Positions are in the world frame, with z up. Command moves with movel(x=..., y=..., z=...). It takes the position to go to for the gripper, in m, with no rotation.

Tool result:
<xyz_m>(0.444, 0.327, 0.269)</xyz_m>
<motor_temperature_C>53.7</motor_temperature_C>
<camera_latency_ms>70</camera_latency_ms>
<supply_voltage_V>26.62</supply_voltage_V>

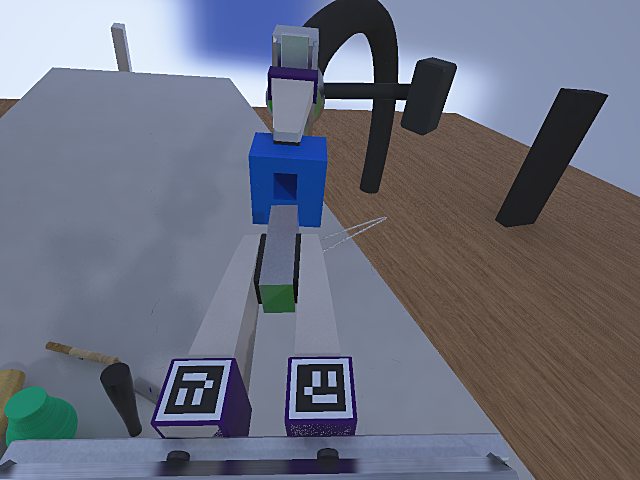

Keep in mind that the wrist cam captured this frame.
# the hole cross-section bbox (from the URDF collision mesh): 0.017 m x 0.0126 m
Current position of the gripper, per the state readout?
(0.444, 0.327, 0.269)
